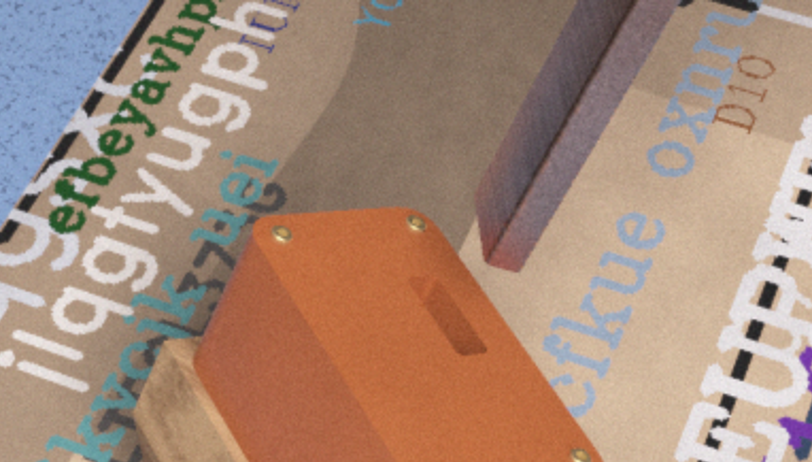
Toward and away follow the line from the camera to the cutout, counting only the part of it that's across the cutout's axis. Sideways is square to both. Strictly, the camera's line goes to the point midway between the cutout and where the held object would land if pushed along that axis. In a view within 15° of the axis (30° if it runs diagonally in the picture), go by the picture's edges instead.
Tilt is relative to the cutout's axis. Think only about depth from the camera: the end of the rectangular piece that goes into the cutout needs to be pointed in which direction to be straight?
Toward the camera
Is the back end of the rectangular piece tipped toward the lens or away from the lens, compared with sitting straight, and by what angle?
Toward the lens, 2°
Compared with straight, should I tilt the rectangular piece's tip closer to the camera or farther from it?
Closer to the camera.
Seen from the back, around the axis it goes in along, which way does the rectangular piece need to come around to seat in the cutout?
Counterclockwise
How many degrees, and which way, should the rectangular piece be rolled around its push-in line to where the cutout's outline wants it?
27° counterclockwise.
